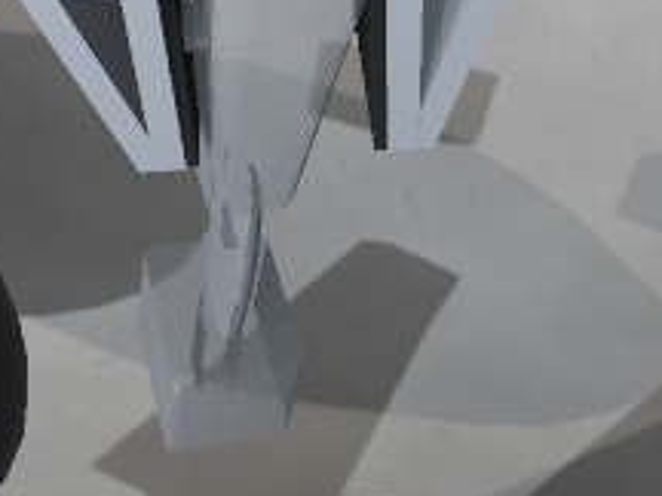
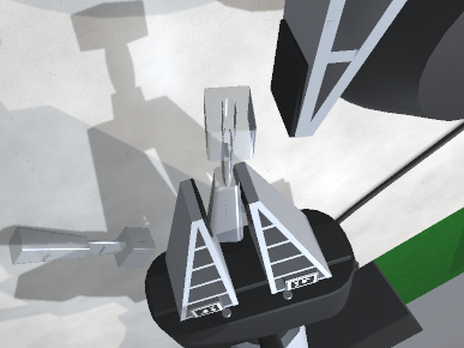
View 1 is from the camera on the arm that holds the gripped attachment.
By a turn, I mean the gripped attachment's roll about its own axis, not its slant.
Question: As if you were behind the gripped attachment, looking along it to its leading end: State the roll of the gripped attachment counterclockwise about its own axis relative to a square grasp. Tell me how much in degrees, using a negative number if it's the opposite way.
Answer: +11

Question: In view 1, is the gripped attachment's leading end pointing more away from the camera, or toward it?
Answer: away

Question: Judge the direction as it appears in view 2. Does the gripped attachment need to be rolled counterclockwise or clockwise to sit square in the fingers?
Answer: counterclockwise

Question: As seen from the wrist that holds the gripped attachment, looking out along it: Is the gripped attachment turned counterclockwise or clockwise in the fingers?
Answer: counterclockwise

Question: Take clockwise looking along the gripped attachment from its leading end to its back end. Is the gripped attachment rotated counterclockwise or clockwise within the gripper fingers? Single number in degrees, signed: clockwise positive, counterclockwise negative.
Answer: +11

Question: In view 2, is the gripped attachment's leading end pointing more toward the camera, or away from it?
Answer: toward
